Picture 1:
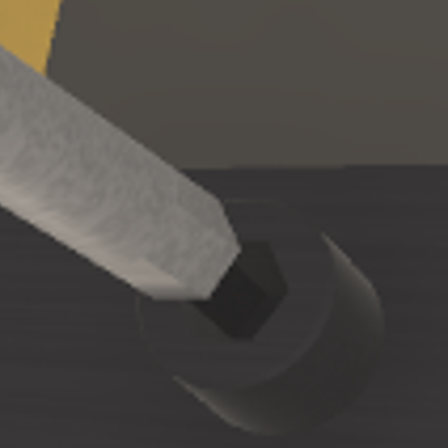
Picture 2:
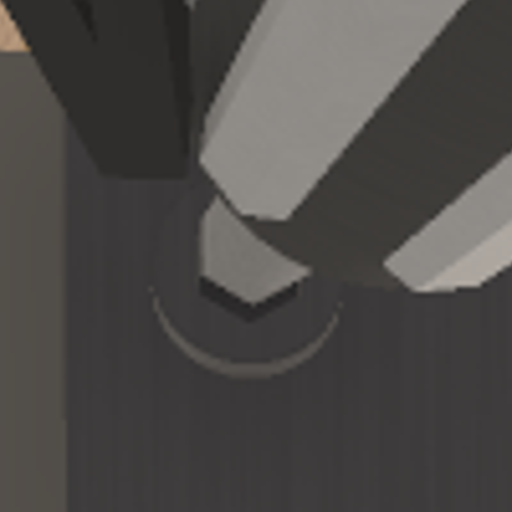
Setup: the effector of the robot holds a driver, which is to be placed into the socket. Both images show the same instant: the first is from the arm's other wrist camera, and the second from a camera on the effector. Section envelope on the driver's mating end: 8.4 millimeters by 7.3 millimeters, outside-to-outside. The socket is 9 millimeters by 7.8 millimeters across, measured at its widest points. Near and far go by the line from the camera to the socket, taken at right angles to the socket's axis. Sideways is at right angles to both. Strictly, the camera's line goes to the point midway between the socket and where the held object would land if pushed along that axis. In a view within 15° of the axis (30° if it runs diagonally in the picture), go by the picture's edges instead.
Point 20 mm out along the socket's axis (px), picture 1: (102, 170)
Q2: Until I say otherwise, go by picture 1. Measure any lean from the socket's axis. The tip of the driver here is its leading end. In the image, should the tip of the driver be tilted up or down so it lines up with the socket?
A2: down
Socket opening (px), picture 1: (230, 289)
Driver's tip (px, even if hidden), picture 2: (251, 249)
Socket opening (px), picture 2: (249, 265)
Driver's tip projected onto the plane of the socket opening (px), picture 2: (250, 264)
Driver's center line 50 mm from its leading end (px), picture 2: (369, 100)
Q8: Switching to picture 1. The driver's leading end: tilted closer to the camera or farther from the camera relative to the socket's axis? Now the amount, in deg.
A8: Farther, 4 degrees
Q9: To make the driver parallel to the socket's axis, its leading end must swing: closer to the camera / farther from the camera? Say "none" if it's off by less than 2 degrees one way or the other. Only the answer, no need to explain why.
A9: Closer
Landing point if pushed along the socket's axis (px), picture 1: (231, 290)
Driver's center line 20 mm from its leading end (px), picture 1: (46, 157)
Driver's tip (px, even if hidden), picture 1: (188, 251)
